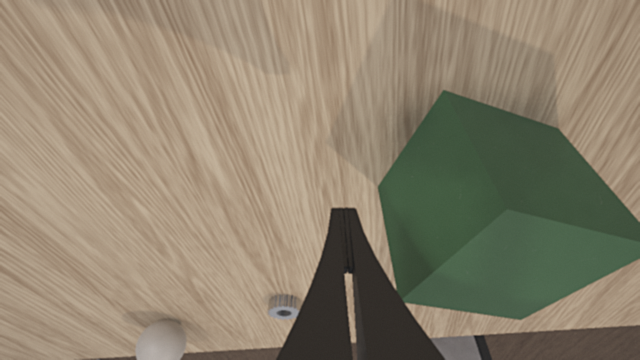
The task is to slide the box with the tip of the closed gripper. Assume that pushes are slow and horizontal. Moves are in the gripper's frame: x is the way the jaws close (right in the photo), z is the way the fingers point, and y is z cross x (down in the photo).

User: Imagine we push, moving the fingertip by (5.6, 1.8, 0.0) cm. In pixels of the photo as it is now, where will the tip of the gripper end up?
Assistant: (477, 238)

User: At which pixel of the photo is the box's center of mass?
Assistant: (483, 209)

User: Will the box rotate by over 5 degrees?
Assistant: No
